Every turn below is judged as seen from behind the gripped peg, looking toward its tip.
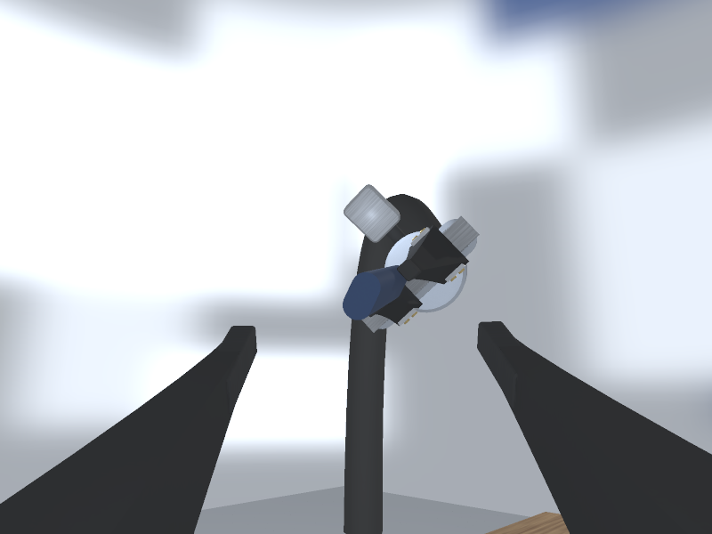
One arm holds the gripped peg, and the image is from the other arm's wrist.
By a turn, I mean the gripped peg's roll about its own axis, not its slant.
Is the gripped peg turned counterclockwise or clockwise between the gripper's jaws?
clockwise
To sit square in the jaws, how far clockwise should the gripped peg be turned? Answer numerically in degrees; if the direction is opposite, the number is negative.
-20.5
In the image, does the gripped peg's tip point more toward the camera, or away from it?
toward
